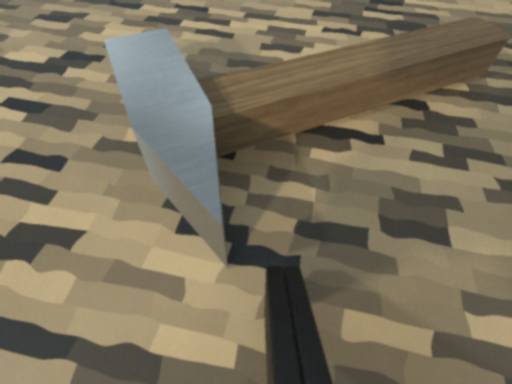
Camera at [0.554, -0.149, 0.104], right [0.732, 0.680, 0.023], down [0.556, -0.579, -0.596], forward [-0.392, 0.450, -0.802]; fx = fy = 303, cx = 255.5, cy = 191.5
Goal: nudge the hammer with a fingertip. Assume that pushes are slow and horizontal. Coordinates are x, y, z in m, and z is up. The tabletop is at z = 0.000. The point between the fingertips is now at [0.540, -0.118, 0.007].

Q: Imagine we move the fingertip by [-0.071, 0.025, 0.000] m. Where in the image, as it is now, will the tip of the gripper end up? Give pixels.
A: [197, 141]

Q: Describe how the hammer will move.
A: It slides, and turns clockwise by about 10° (seen from above).
